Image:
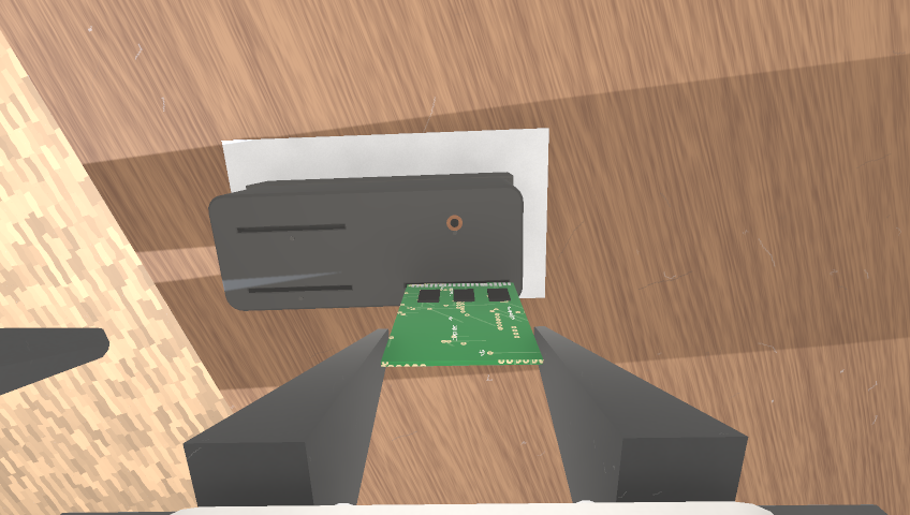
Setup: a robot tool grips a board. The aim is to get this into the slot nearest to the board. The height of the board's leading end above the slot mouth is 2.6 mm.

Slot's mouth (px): (456, 284)
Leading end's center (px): (460, 284)
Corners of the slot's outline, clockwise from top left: (404, 283), (509, 280), (509, 284), (404, 288)
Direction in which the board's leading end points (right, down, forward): [0.01, -0.27, 0.96]
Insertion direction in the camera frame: [0.01, -0.27, 0.96]
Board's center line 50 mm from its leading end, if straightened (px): (461, 336)
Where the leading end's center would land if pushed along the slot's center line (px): (460, 283)
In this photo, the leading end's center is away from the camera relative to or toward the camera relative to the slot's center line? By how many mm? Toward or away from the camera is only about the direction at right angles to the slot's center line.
Toward, 0.6 mm
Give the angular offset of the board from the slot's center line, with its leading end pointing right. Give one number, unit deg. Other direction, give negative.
-0.1
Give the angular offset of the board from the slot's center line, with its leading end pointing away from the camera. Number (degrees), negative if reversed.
0.0
